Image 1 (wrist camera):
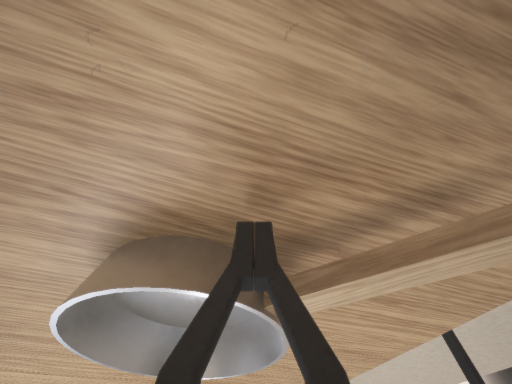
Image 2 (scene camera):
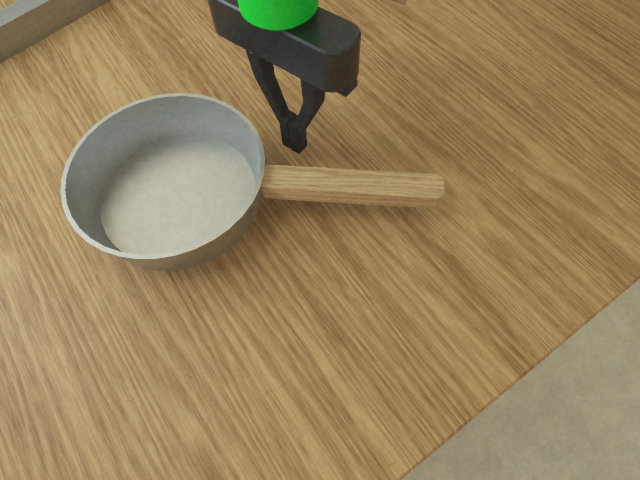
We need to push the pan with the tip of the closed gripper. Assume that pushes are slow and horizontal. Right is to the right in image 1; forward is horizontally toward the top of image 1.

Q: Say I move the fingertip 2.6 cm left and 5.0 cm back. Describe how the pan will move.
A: It slides along with almost no turn.

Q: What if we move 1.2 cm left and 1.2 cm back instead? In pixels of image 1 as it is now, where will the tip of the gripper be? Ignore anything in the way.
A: (233, 243)
